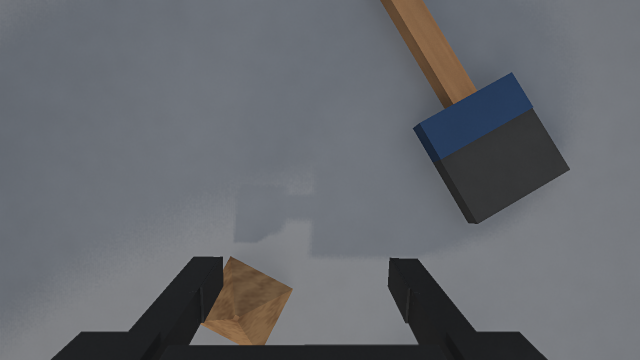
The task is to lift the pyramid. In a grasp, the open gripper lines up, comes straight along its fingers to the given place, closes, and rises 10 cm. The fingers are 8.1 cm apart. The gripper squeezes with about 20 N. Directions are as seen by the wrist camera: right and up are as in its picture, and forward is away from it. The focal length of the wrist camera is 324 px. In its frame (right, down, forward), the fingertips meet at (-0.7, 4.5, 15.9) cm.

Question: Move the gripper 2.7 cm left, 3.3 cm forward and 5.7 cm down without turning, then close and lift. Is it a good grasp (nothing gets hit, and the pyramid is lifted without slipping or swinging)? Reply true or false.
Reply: false
